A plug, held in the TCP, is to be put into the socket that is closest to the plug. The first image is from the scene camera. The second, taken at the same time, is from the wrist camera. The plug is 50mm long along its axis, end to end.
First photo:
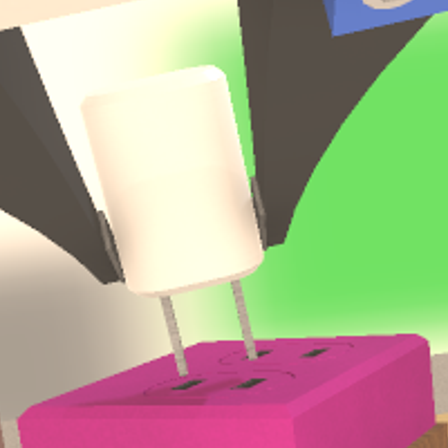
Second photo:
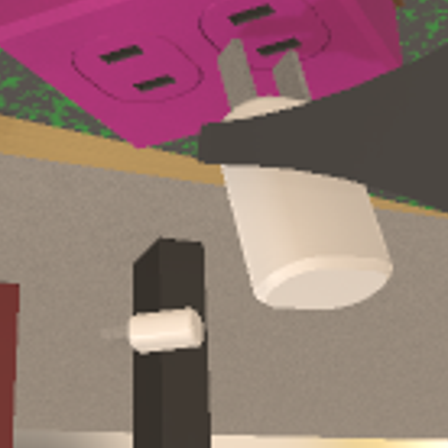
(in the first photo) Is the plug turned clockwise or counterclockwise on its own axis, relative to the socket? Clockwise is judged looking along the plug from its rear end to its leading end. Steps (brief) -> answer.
Across its leading end, its midline runs from (179, 372) to (256, 354)
Matched to the socket, that would run from (184, 364) to (252, 362)
So it's rolled about 32° counterclockwise
Final answer: counterclockwise
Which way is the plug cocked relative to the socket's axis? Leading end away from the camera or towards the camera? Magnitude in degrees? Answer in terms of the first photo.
10° away
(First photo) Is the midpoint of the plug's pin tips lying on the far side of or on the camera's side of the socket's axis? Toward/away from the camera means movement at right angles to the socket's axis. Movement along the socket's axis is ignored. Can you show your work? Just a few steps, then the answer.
The first photo: leading end at (217, 363), socket at (218, 384)
The second photo: leading end at (256, 53), socket at (265, 31)
Let g be the gap along the axis, d the offset away from the first photo's camera, and s the offset to the right in the first photo
s ≈ 0.3 mm
In the first photo it looks 3.8 mm out along the axis: 0.98 g + 0.18 d = 3.8
In the second photo it looks -2.0 mm across the axis (right is positive): -0.6 d - 0.8 s = -2.0
Solving: g = 3.3 mm, d = 2.9 mm
Final answer: far side
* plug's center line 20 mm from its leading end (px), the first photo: (192, 256)
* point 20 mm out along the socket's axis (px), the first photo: (204, 272)
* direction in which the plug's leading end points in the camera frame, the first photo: [0.19, 0.89, 0.41]
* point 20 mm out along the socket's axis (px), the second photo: (272, 124)
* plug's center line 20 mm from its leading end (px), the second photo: (282, 140)
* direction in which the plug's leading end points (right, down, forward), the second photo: [-0.25, -0.83, 0.50]
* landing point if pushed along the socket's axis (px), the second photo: (255, 38)
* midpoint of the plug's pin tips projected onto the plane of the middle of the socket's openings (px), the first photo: (220, 381)
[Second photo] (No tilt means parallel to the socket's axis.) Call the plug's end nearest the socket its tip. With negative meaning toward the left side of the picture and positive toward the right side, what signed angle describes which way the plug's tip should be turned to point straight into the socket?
+10°
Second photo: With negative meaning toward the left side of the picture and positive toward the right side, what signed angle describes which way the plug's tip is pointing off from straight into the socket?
-10°
